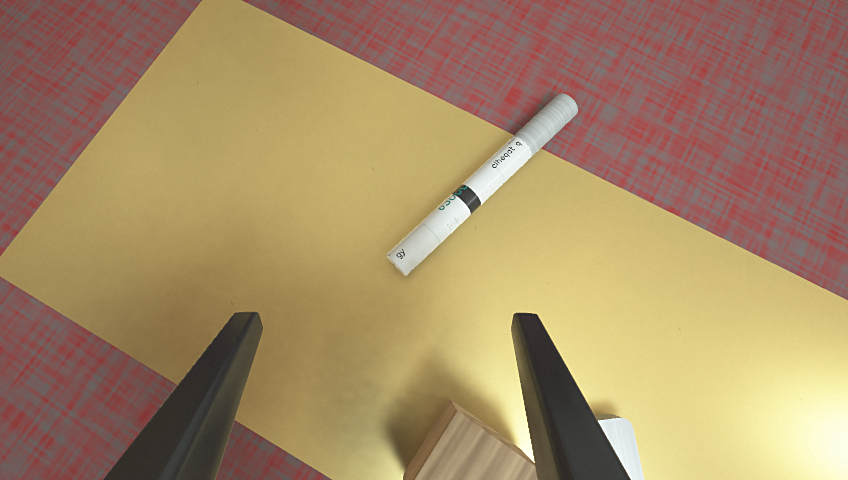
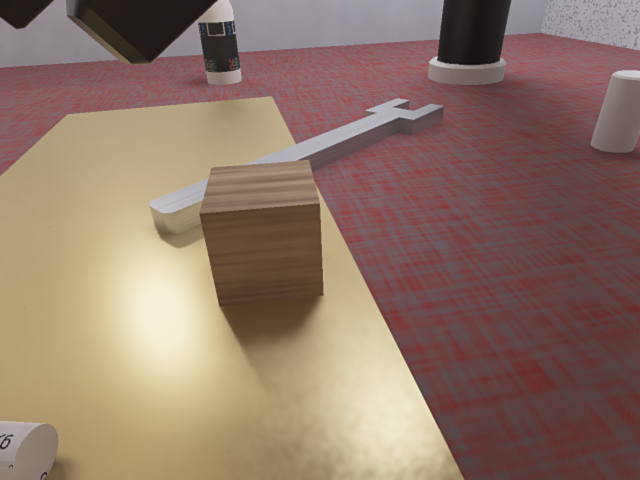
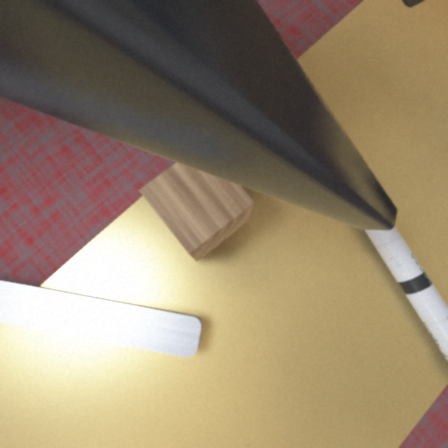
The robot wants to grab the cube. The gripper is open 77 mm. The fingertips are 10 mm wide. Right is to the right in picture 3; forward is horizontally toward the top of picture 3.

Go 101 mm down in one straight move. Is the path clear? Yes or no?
No
